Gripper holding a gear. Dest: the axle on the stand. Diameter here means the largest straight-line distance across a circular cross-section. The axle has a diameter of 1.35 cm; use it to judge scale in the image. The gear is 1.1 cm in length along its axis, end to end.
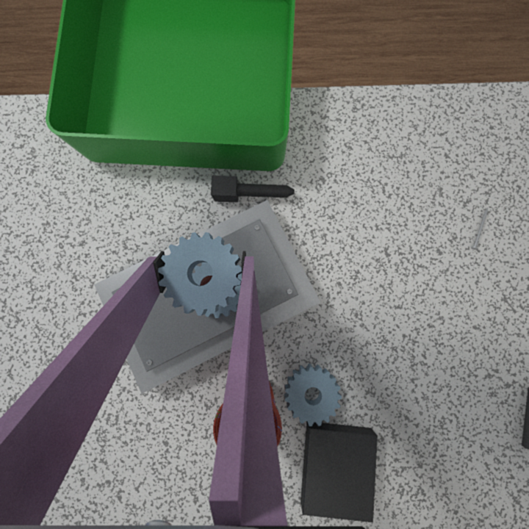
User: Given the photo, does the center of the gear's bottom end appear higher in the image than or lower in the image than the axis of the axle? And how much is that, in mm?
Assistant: Higher, 6.1 mm
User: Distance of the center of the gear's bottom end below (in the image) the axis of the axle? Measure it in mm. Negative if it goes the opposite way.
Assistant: -6.1
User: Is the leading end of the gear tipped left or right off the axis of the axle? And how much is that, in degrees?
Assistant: 0°
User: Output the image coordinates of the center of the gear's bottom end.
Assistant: (204, 274)
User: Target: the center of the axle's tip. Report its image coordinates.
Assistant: (209, 285)
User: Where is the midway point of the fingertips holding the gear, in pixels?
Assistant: (205, 265)
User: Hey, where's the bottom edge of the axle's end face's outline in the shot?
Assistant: (209, 293)
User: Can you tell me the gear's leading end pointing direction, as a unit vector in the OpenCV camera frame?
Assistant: [0.00, 0.09, 1.00]
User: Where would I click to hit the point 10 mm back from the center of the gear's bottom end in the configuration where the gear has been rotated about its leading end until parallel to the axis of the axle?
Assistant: (200, 272)
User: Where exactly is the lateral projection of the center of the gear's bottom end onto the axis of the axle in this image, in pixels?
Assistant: (203, 284)
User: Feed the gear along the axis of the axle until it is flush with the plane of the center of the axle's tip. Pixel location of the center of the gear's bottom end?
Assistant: (210, 276)
